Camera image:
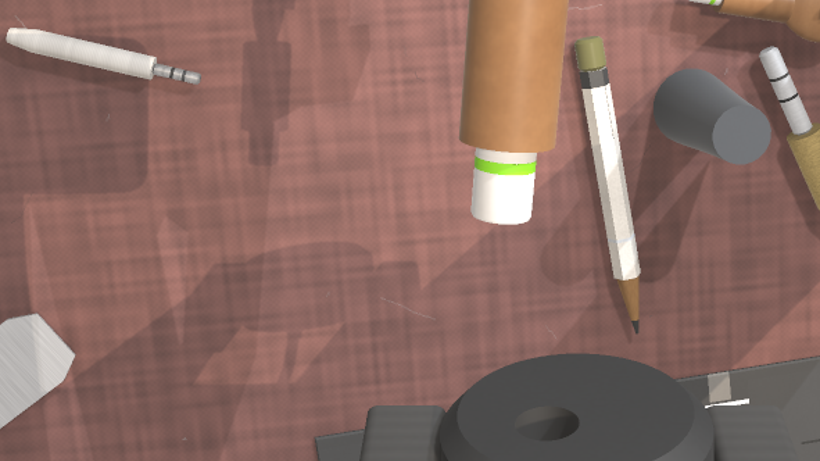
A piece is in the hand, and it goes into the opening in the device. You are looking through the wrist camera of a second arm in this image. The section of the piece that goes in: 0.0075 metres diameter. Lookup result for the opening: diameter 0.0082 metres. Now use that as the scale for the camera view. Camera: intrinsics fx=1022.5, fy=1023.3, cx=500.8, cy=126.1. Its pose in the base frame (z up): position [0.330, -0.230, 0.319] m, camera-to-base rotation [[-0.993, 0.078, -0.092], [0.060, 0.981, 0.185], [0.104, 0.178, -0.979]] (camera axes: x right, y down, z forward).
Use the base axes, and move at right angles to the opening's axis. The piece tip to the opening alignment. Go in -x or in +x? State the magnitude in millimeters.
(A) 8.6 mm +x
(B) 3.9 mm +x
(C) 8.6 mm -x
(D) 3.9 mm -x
D
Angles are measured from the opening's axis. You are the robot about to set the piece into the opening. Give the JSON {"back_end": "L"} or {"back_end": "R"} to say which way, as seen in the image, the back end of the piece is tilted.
{"back_end": "R"}
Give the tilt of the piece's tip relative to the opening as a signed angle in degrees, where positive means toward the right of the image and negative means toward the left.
-8°
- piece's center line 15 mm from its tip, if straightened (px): [494, 97]
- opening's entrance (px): [547, 423]
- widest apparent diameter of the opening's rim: 65 px
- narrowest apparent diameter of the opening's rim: 34 px
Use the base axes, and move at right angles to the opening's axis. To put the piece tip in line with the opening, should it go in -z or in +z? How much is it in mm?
4.6 mm +z
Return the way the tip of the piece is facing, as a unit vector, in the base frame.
[0.14, 0.99, -0.02]
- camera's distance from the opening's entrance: 13.4 cm
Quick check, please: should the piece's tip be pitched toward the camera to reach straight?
No
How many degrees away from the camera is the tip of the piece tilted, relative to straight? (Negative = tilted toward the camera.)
-3°
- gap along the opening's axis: 26.2 mm
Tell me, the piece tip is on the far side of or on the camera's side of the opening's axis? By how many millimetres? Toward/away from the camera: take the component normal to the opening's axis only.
4.1 mm to the far side
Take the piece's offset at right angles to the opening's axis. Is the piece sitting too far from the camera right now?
Yes
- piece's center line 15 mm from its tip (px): [510, 96]
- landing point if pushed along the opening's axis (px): [511, 407]
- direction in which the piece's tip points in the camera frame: [-0.08, 0.98, 0.19]
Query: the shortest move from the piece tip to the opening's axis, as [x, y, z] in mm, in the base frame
[-3.9, 0.3, 4.6]
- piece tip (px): [500, 216]
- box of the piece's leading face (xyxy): [470, 207, 530, 224]
